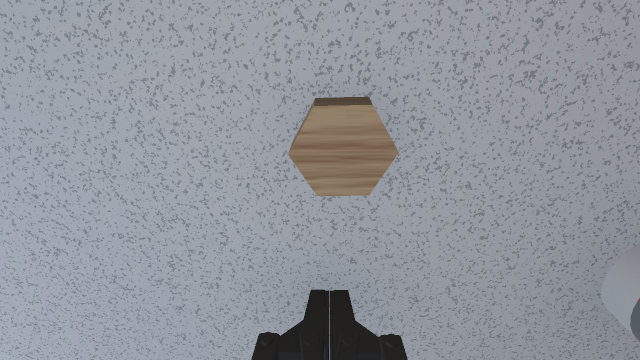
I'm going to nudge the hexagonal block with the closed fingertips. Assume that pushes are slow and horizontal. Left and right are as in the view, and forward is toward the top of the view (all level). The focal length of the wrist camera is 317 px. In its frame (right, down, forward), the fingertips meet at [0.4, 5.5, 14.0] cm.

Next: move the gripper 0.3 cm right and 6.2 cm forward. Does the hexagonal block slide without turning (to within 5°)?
Yes
